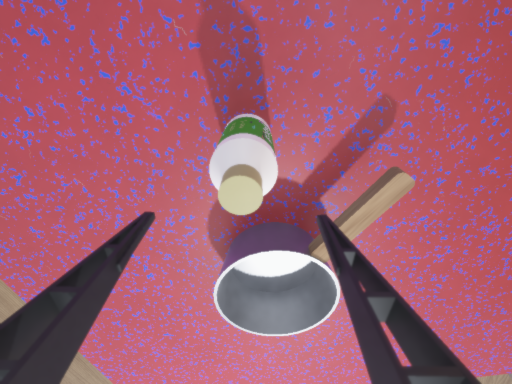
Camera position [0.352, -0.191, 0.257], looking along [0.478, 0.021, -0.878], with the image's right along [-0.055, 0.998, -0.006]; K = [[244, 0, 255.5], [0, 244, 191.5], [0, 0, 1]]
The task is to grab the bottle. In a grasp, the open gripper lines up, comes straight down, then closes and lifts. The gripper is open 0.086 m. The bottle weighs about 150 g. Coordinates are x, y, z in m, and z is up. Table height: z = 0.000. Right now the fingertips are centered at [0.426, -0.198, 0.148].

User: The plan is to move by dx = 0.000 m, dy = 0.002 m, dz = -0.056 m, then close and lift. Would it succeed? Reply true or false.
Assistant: true

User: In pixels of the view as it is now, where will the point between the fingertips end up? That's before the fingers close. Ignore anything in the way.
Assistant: [244, 173]

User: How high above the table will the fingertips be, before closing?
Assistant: 0.092 m

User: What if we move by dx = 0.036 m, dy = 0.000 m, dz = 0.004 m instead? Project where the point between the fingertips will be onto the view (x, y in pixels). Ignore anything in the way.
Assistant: [234, 270]

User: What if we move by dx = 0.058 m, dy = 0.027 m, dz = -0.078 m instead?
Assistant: [270, 221]

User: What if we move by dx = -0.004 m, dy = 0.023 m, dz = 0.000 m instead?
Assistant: [280, 212]

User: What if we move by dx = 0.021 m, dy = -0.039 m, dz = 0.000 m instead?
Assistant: [167, 243]
